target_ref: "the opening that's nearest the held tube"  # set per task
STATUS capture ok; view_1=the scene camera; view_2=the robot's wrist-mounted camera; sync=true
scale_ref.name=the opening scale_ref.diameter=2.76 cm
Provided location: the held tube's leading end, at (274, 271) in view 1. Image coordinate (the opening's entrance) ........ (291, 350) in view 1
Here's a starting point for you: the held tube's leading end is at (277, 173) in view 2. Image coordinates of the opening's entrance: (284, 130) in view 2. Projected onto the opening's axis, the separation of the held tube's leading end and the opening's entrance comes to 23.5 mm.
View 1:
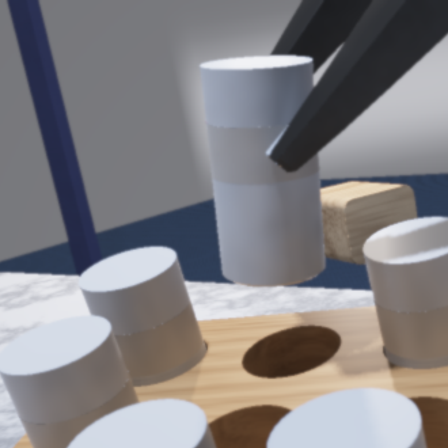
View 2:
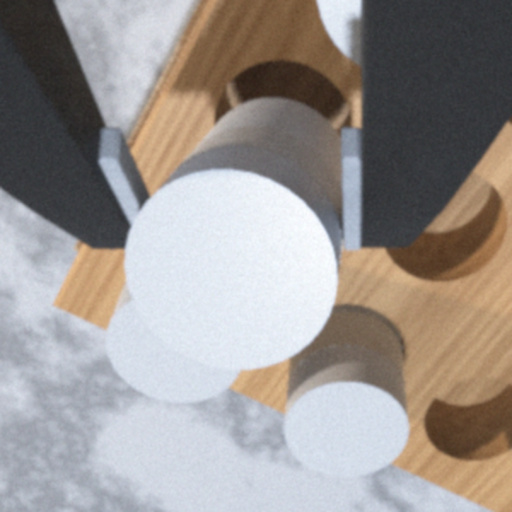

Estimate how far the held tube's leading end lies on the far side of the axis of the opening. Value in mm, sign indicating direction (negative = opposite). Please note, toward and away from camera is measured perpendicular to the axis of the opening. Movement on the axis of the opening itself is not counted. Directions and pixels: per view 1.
0.0
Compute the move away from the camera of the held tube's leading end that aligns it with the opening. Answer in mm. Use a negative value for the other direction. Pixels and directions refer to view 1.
0.0
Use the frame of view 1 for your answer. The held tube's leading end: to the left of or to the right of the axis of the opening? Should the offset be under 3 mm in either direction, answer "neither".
neither
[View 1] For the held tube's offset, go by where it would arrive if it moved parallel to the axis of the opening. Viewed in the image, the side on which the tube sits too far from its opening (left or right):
Right
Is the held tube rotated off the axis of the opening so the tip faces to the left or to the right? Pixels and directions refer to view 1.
Left
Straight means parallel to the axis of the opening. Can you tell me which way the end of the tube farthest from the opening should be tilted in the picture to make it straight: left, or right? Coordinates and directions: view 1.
Left
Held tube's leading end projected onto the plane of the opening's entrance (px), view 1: (295, 349)
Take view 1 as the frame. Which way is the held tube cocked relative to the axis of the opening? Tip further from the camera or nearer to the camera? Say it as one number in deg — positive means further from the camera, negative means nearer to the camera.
-4
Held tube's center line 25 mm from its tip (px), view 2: (259, 213)
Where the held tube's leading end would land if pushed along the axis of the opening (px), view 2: (284, 124)
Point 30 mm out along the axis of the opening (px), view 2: (274, 195)
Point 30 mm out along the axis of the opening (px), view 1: (264, 250)
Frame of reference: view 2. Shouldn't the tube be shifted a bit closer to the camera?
No
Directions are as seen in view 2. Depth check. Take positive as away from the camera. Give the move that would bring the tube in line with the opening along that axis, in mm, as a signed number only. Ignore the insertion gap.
+1.1
